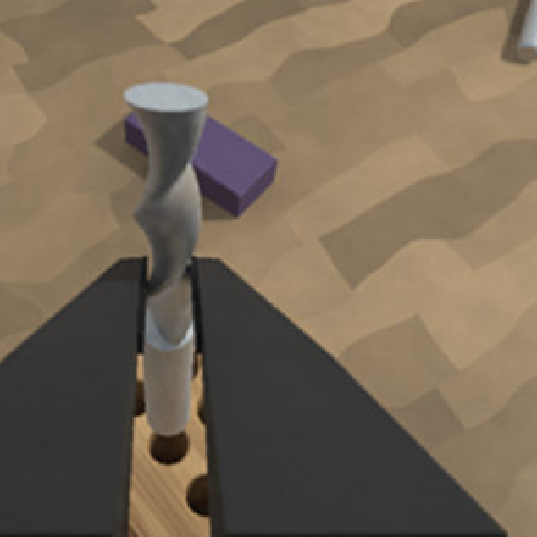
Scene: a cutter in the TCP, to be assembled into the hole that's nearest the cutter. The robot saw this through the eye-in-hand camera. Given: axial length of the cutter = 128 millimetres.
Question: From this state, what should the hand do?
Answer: It's lined up and straight, so guide it straight in.
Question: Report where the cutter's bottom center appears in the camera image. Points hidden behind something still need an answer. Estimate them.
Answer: (167, 416)
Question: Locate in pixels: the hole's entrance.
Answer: (168, 444)
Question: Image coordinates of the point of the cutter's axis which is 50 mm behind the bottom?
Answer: (167, 337)
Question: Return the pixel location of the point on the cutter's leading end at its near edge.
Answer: (168, 433)
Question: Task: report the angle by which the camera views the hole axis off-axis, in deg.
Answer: 18 degrees
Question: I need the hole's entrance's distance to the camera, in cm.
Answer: 24.6 cm
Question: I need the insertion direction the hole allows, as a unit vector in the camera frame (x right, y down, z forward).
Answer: [0.00, 0.55, 0.83]
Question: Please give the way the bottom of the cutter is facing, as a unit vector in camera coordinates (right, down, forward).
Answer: [0.00, 0.55, 0.83]
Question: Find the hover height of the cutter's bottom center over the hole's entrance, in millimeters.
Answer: 25.1 mm
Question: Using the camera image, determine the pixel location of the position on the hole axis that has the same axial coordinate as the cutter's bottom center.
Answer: (167, 415)
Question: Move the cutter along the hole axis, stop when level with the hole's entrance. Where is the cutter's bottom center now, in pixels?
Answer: (168, 445)
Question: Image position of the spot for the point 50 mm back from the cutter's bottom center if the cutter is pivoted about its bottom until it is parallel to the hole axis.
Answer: (167, 337)
